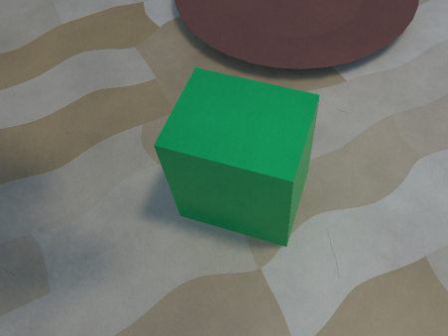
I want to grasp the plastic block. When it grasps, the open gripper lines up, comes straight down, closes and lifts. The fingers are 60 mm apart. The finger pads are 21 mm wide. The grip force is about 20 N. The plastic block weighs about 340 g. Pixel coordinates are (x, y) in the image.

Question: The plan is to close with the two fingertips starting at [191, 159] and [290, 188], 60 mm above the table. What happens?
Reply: A finger hits the plastic block on the way in.
